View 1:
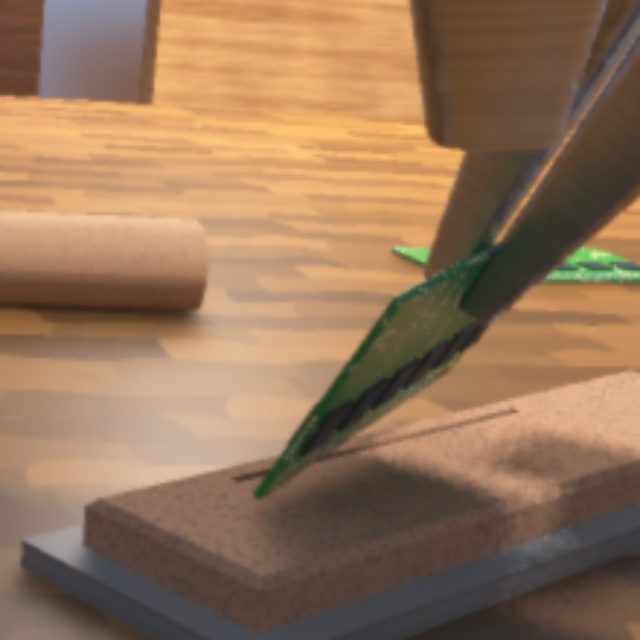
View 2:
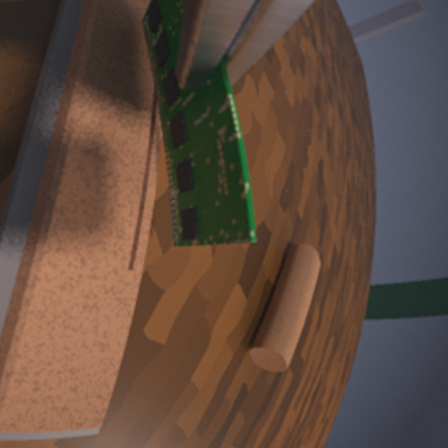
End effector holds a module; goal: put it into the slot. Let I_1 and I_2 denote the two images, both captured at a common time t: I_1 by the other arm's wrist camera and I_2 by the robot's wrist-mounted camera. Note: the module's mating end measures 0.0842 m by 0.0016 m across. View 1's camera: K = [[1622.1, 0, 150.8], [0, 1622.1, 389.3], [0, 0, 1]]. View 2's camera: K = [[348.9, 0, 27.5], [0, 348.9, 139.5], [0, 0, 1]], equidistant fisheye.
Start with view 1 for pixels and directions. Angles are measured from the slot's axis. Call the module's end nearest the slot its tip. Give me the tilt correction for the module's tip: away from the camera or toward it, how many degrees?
Toward the camera, 15°
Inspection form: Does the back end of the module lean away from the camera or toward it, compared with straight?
The back end leans 15° toward the camera.
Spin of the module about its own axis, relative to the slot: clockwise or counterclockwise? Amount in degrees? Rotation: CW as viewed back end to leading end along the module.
17° counterclockwise
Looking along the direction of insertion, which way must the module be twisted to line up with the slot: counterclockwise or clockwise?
clockwise
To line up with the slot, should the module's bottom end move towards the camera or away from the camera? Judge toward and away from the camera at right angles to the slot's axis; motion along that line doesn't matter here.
Away
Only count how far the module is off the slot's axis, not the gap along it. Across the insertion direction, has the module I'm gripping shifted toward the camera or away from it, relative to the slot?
It has shifted toward the camera.
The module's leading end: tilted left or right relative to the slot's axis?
Left
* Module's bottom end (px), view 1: [361, 427]
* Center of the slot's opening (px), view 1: [387, 442]
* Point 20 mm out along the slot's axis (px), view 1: [401, 341]
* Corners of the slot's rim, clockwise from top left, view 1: [234, 477], [508, 409], [517, 412], [243, 481]
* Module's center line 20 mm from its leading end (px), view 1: [419, 349]
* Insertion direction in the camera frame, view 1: [-0.08, 0.95, 0.29]
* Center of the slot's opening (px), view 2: [150, 145]
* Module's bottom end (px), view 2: [162, 122]
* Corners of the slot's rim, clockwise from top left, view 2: [156, 49], [160, 52], [133, 266], [128, 264]
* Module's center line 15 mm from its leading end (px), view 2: [178, 105]
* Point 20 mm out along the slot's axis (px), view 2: [197, 131]
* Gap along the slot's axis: 4.1 mm
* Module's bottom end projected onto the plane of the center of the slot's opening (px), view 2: [153, 125]
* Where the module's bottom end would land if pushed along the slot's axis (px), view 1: [358, 447]
